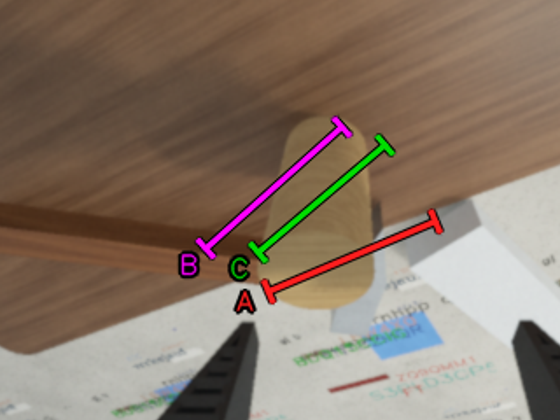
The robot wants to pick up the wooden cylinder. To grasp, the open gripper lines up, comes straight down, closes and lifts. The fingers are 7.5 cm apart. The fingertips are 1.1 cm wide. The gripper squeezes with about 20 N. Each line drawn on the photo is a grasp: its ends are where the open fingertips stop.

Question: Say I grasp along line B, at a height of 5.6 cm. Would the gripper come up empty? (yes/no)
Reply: yes
